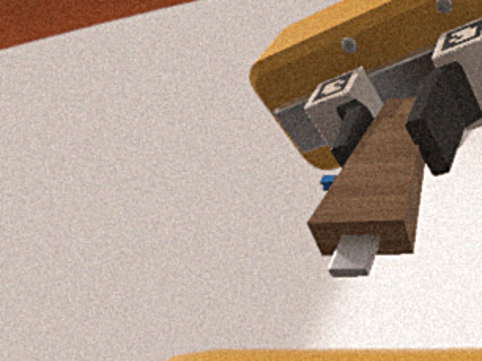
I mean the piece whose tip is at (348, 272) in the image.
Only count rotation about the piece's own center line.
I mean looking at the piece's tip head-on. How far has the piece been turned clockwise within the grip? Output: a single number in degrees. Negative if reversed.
15
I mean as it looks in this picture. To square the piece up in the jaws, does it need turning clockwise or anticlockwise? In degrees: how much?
Anticlockwise, 15°
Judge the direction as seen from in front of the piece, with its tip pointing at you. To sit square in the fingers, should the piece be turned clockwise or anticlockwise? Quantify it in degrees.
Anticlockwise, 15°
